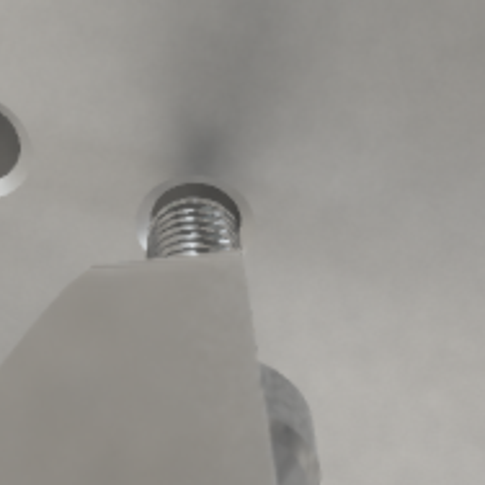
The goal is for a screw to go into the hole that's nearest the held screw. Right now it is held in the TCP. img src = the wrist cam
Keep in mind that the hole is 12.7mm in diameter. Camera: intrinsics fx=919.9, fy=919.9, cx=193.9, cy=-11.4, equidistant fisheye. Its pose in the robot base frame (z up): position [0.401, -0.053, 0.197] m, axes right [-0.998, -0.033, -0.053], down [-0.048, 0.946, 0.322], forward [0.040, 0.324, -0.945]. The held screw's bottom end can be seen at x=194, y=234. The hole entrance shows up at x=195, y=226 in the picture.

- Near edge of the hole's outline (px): x=198, y=188
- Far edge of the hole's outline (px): x=191, y=263
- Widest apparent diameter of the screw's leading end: 90 px
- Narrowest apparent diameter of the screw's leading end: 74 px
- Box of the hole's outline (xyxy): [149, 187, 240, 263]
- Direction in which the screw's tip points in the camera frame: [0.00, -0.31, 0.95]
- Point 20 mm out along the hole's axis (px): x=186, y=316
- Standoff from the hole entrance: 9.1 mm
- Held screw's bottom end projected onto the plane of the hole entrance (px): x=197, y=197
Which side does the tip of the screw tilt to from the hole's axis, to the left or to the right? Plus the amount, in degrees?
Left, 3 deg
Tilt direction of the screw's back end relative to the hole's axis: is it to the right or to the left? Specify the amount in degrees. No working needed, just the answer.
Right, 3 deg
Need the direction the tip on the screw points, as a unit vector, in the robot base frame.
[0.05, 0.01, -1.00]
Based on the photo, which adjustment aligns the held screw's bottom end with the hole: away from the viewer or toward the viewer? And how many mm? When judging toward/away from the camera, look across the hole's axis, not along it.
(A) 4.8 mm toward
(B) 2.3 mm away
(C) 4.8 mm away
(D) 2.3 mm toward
C
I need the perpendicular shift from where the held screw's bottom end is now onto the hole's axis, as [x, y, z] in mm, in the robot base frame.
[0.2, 4.8, 0.0]
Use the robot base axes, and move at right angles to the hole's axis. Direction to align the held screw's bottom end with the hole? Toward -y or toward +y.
+y
